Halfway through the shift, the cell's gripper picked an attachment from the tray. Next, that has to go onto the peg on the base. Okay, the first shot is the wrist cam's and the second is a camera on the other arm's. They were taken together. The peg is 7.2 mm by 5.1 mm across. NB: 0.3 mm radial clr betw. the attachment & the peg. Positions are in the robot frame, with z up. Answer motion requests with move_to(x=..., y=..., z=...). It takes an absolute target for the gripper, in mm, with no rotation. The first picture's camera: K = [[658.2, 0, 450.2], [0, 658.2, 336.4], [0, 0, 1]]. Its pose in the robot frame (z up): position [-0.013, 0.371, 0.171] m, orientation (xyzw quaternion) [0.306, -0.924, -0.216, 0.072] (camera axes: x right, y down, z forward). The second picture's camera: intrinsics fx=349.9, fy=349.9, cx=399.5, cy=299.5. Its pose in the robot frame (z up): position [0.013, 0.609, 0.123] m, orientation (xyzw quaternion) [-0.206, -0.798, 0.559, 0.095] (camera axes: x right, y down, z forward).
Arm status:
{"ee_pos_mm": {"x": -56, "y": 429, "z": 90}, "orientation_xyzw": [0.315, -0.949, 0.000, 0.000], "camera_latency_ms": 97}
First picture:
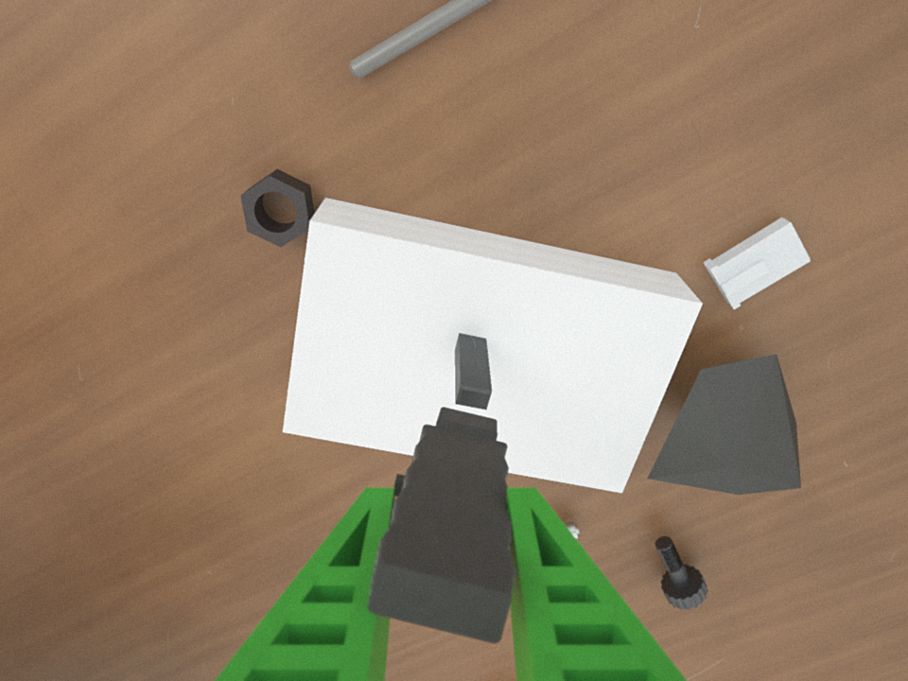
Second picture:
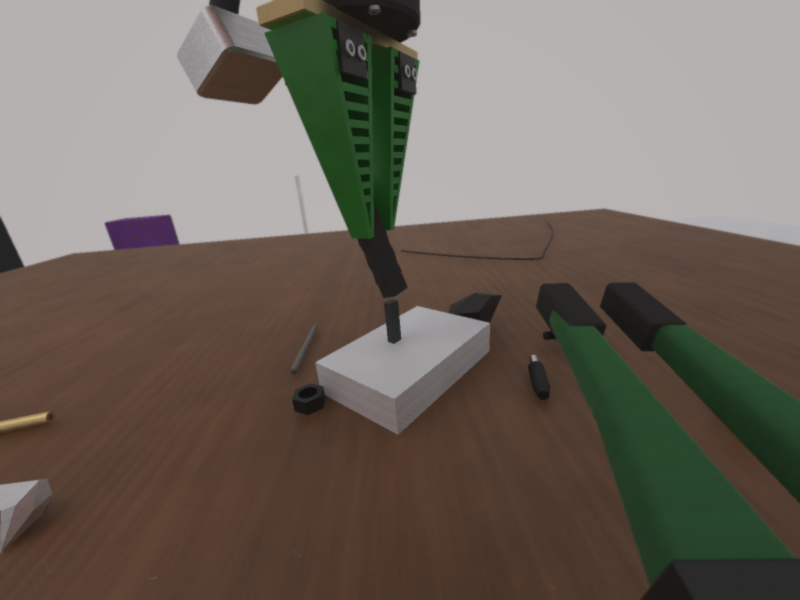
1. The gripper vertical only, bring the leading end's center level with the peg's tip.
move_to(x=-56, y=429, z=83)
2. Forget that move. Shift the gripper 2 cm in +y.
move_to(x=-56, y=449, z=90)
